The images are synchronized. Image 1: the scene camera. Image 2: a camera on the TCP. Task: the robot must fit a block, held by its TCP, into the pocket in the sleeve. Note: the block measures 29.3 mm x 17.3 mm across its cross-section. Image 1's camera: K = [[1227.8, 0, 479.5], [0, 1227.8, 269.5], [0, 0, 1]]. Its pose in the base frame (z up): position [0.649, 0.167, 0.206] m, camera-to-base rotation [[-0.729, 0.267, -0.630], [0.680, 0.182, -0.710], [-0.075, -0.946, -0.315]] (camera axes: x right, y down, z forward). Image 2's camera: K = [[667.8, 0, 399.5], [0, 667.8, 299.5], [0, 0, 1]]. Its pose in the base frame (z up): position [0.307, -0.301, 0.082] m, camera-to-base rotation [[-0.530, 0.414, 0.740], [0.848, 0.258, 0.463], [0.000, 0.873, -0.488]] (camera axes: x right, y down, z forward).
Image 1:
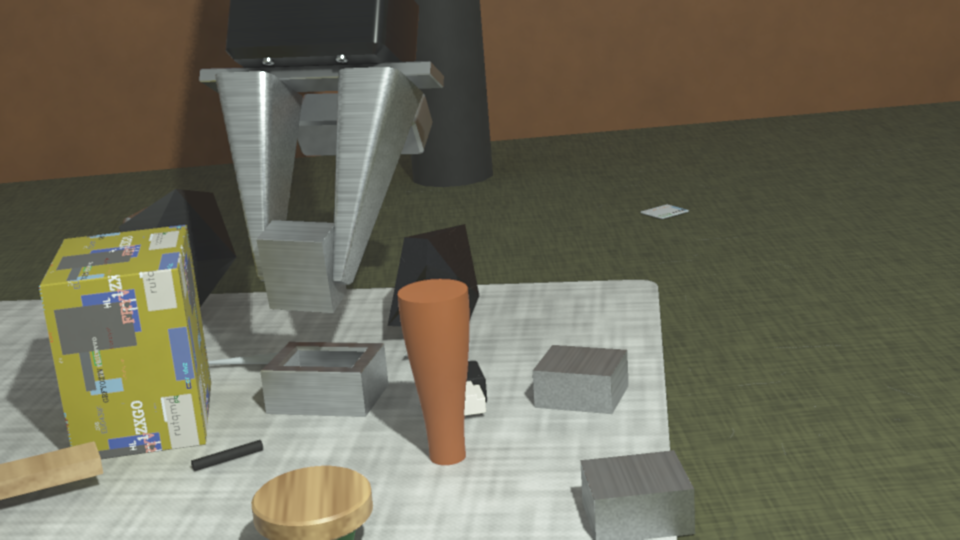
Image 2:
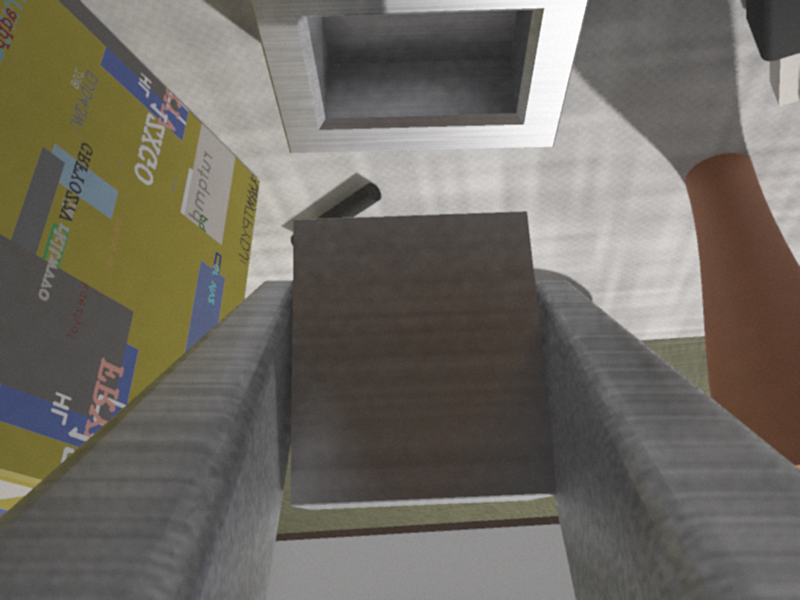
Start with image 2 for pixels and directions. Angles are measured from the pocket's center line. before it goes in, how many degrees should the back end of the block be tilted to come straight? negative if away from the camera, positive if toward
+11°
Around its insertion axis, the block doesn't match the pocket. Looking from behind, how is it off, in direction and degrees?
Clockwise by 2°
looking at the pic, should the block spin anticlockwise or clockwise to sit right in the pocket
anticlockwise
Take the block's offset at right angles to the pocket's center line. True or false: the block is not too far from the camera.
False
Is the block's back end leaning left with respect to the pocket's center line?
no
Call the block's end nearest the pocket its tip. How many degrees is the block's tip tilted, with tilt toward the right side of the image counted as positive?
-2°
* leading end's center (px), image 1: (308, 300)
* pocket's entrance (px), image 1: (323, 356)
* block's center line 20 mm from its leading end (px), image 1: (301, 260)
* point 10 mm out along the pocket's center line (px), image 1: (320, 335)
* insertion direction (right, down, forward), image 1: [0.07, 0.95, 0.31]
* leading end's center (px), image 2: (409, 242)
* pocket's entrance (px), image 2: (420, 75)
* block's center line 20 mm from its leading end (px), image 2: (416, 386)
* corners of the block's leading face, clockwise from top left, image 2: (293, 218), (527, 210), (505, 262), (310, 269)
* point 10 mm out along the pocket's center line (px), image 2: (421, 123)
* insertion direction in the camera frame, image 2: [0.00, -0.87, 0.49]
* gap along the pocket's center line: 27.9 mm
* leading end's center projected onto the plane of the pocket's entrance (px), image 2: (408, 95)
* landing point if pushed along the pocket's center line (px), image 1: (316, 360)
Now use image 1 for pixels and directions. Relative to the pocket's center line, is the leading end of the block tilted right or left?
right
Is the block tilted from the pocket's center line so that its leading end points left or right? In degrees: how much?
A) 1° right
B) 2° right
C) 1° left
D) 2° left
B
